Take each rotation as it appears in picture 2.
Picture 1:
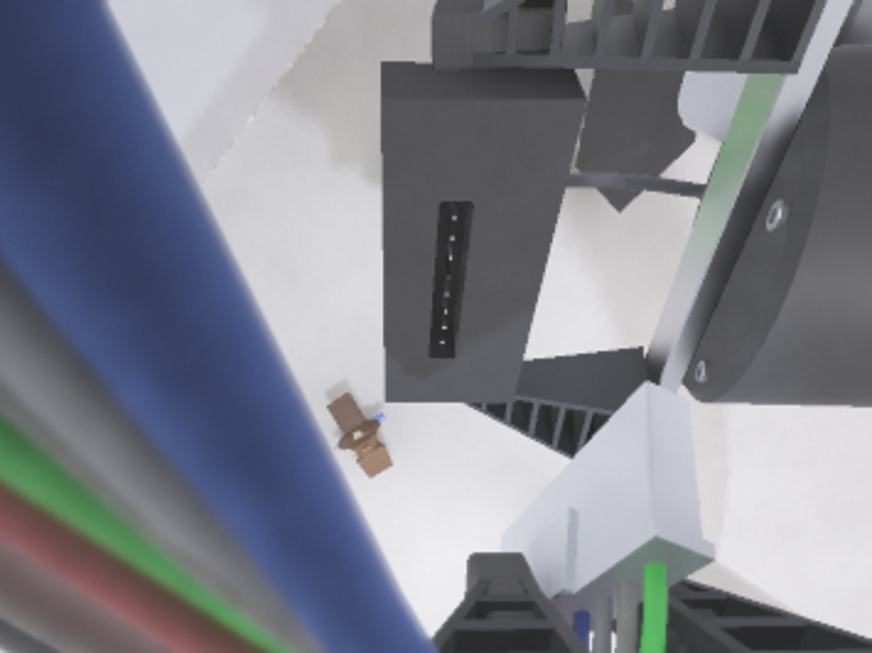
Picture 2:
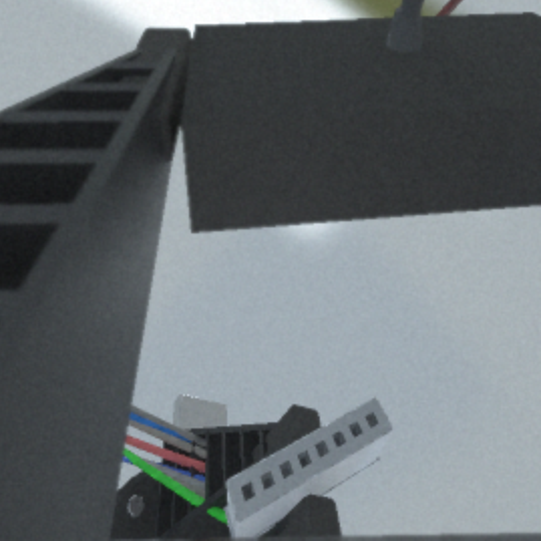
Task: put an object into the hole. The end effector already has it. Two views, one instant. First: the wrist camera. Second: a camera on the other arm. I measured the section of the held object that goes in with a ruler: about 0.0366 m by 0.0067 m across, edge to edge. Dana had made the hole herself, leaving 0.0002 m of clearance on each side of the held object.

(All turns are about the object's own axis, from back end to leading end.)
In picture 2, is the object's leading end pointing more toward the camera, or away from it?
toward

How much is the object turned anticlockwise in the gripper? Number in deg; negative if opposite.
18

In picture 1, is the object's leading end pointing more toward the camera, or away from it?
away

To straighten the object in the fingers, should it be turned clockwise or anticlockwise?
clockwise
